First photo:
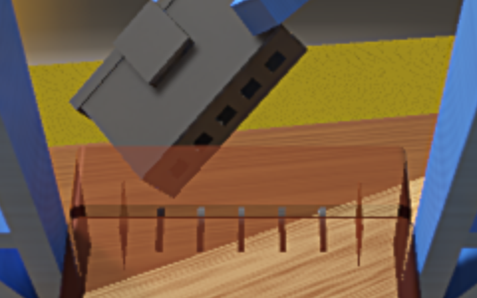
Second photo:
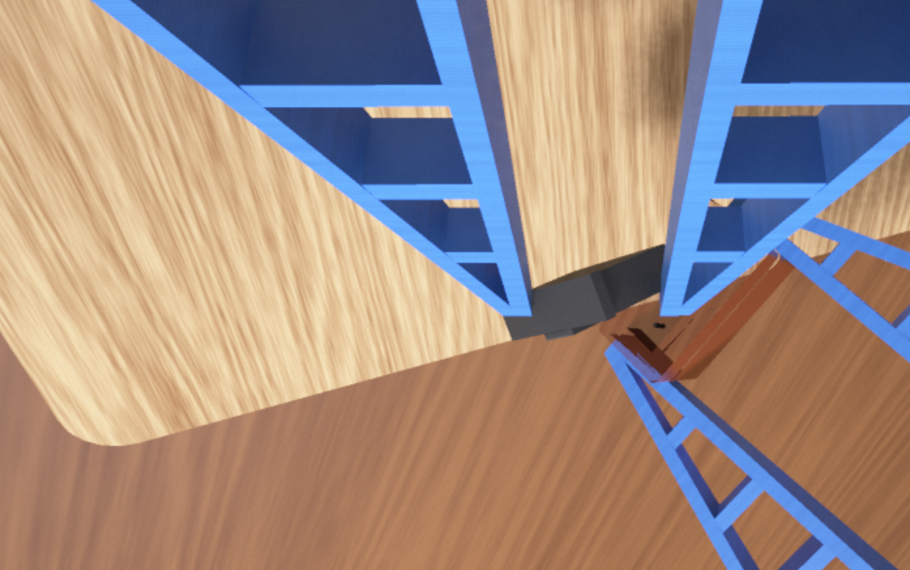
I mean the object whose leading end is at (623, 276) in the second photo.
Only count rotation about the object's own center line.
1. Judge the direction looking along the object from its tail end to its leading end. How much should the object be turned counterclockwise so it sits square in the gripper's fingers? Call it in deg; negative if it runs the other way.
-29
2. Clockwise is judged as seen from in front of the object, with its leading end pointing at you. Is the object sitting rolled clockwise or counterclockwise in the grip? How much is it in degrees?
clockwise, 29 degrees
